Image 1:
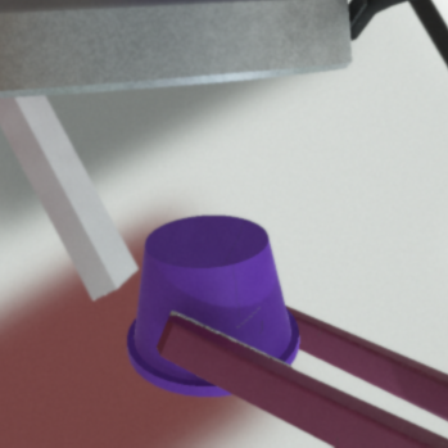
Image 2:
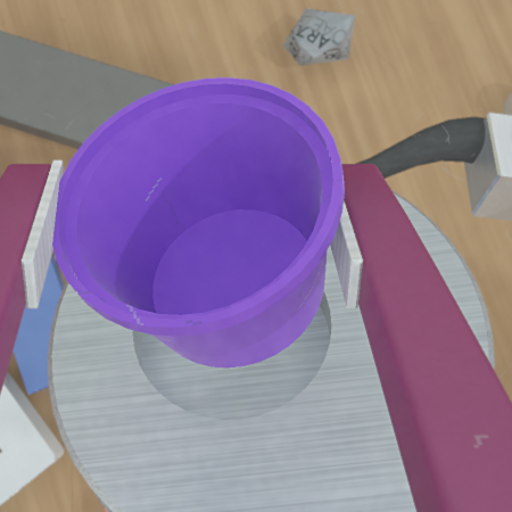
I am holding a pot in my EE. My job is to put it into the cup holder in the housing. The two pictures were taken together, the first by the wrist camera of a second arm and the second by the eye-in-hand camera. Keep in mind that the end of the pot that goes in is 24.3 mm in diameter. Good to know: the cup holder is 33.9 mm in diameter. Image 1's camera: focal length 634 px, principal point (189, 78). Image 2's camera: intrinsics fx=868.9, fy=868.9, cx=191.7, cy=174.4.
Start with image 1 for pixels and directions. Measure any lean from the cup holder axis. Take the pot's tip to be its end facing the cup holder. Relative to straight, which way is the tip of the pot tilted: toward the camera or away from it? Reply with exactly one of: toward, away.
toward

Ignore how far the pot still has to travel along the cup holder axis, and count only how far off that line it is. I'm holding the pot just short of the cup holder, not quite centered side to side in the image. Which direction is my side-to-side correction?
Leftward.

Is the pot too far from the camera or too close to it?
Too close to the camera, by 4.0 mm.
